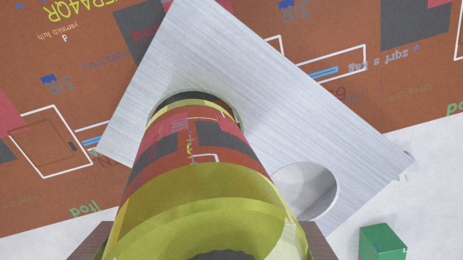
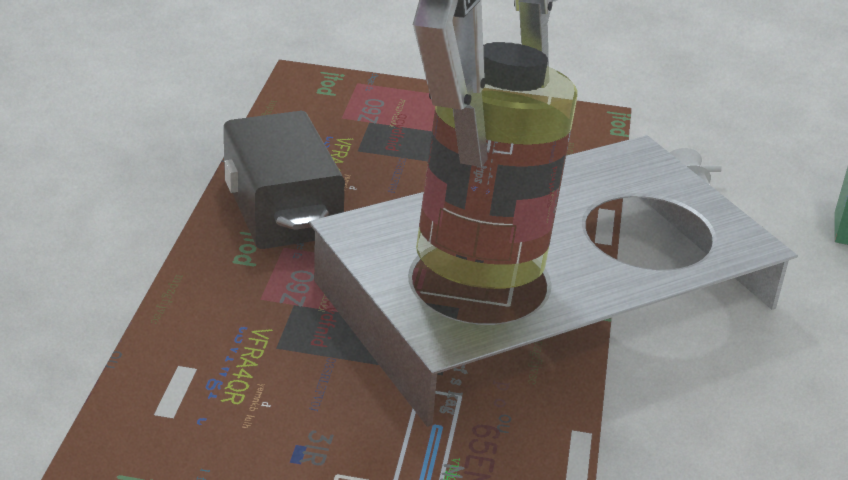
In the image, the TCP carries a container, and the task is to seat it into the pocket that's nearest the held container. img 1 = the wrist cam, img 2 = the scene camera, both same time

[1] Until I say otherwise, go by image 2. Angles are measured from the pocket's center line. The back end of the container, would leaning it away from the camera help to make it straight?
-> No
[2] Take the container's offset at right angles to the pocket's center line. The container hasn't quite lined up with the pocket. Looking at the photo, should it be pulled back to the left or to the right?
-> It should be pulled back to the right.
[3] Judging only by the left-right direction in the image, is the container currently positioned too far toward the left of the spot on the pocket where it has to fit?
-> Yes
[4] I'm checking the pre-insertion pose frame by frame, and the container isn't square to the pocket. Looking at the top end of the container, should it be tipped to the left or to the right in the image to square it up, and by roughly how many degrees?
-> To the left, about 3°
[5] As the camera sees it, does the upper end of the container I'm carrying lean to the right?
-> Yes
